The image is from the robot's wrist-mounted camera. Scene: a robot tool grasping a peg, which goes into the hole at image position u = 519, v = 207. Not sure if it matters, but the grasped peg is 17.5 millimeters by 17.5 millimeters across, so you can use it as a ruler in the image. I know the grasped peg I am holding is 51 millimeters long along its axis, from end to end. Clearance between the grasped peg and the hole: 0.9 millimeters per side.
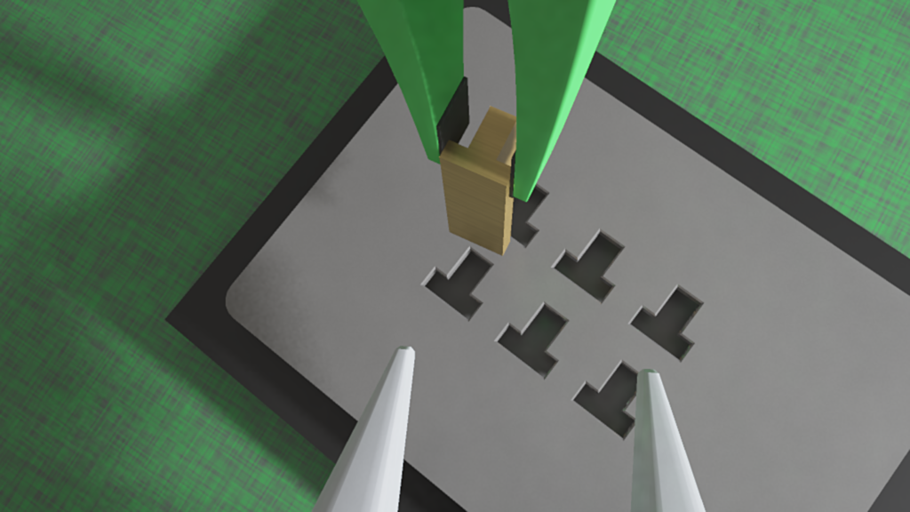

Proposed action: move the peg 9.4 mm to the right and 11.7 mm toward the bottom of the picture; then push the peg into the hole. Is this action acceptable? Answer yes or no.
No. That move goes the wrong way. Tilt the peg's back end 2 degrees to the left and 7 degrees toward the bottom of the picture, pivoting on its leading end. Turn it 12 degrees clockwise, as seen from its back end. Shift the peg 9.4 mm to the right and 11.7 mm toward the top of the picture. Then guide it straight in.

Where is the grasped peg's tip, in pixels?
[488, 219]

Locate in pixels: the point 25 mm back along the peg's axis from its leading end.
[488, 185]

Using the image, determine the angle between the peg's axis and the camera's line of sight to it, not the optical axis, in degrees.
21 degrees

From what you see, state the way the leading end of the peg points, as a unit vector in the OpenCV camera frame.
[0.04, 0.32, 0.95]

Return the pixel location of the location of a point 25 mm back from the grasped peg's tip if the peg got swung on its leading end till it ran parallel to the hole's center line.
[485, 195]

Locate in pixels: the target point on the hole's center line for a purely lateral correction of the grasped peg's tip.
[519, 180]

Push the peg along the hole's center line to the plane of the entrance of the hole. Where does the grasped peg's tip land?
[491, 241]
